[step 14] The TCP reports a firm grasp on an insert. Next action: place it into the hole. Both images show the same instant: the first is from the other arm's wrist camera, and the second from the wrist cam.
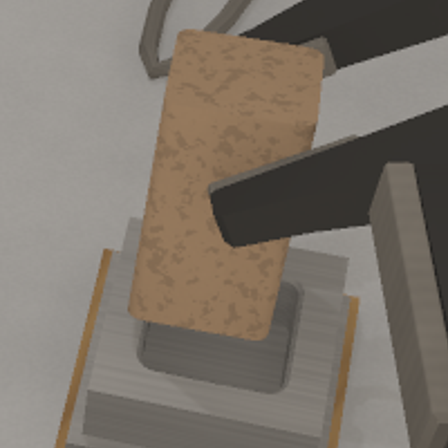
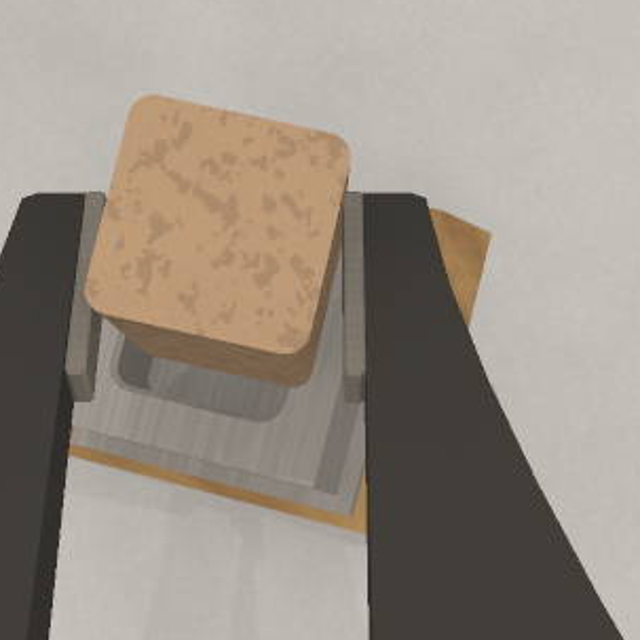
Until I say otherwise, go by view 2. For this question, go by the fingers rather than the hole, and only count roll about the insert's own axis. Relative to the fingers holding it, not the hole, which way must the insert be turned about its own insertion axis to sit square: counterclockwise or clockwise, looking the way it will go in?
Counterclockwise
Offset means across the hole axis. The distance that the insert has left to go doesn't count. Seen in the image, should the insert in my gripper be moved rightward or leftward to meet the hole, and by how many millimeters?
Leftward, 4.1 mm
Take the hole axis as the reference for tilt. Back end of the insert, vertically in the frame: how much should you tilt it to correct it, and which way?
3.9°, up
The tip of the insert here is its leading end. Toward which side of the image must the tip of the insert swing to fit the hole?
Right
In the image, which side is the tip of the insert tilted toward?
Left
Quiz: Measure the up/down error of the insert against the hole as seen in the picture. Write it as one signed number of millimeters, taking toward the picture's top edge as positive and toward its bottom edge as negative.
+2.5 mm
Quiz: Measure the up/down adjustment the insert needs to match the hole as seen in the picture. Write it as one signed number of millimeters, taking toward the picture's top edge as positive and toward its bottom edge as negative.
-2.5 mm
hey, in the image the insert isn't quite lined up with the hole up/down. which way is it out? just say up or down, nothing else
up
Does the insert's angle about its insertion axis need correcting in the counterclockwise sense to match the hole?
No.
